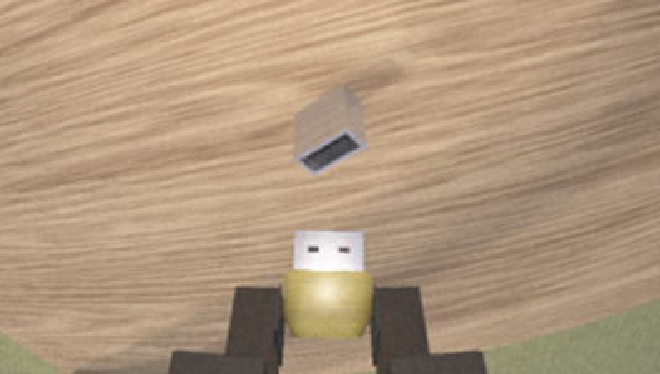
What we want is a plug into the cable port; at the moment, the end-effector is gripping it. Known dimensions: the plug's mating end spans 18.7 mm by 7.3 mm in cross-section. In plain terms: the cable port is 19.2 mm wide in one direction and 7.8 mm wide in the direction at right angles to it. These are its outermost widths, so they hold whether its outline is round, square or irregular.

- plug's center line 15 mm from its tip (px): [327, 286]
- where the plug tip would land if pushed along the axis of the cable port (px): [326, 152]
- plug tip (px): [329, 234]
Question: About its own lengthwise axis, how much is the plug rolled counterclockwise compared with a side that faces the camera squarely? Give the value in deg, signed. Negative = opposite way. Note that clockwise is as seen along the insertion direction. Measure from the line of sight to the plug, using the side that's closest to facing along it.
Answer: 0.1
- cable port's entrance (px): [329, 153]
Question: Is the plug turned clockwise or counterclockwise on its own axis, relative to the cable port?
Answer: clockwise
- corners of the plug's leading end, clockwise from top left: [294, 229], [363, 231], [362, 238], [296, 236]
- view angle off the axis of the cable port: 45.9°
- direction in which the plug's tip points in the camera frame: [0.02, -0.84, 0.55]
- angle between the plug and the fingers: 29.0°
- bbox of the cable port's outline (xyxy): [299, 132, 360, 172]
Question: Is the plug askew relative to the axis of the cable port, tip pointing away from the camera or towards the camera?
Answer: towards
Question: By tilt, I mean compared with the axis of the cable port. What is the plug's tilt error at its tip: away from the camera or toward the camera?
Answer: The tip is off by 19.1° toward the camera.
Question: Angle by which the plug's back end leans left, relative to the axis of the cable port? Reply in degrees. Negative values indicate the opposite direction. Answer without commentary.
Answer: 3.1
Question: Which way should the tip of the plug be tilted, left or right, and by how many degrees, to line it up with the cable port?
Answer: Left, 3.1 degrees
